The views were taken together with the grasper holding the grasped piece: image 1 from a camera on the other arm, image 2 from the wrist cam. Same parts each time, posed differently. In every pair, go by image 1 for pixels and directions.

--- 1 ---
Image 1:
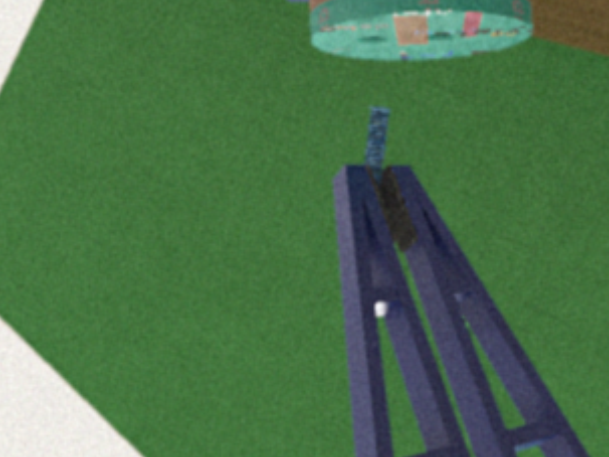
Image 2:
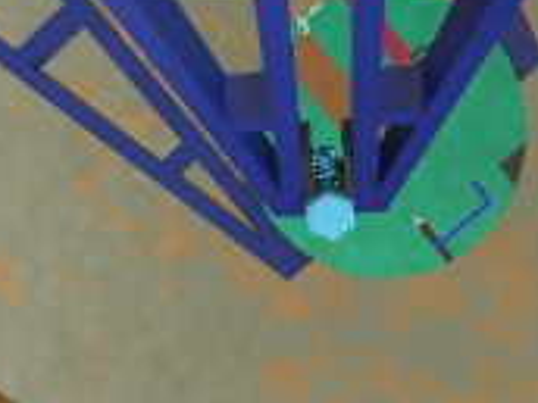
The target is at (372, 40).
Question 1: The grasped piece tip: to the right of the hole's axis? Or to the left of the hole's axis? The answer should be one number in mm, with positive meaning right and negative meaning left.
1.0
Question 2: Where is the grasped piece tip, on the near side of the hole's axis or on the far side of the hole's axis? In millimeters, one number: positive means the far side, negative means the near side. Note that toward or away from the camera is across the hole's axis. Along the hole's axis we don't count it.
-4.2
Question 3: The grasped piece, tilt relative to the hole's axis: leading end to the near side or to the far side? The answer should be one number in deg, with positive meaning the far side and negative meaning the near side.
-16

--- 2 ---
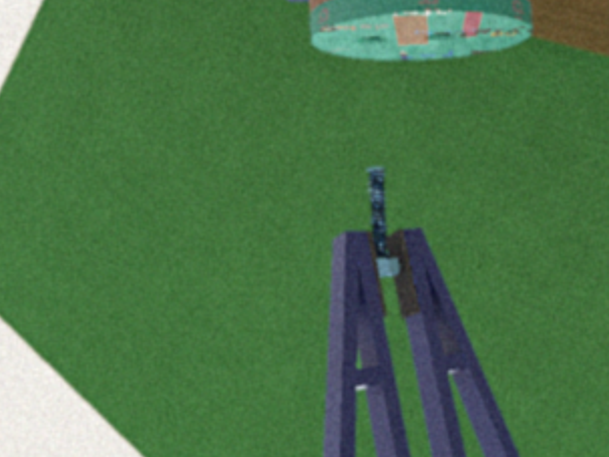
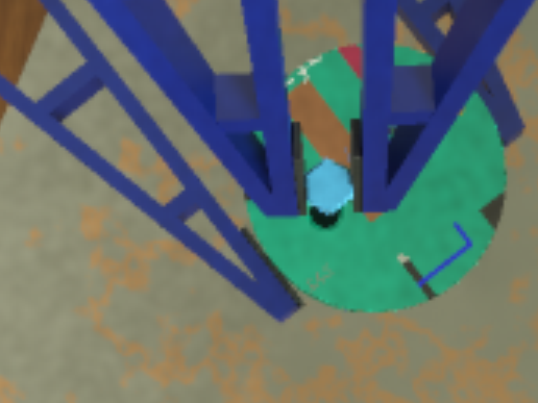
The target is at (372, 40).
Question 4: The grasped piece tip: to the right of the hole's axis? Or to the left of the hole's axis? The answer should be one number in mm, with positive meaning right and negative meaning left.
-0.3
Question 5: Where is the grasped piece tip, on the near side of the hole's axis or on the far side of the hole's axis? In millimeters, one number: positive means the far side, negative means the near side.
0.5
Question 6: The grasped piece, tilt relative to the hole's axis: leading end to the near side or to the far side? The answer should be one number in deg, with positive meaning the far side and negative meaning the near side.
0

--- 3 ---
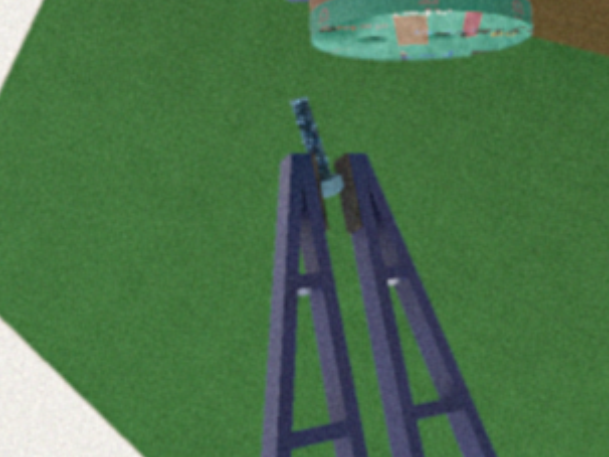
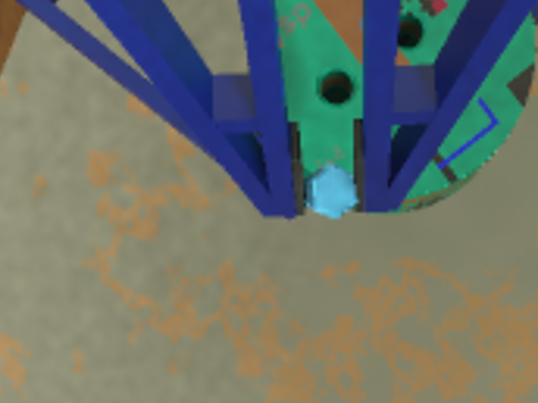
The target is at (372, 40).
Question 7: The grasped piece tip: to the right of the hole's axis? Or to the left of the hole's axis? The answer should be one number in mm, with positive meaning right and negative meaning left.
-15.8
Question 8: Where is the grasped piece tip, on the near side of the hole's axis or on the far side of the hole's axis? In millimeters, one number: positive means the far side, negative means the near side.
11.0
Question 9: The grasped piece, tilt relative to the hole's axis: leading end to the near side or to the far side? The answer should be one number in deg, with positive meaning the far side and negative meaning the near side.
-16
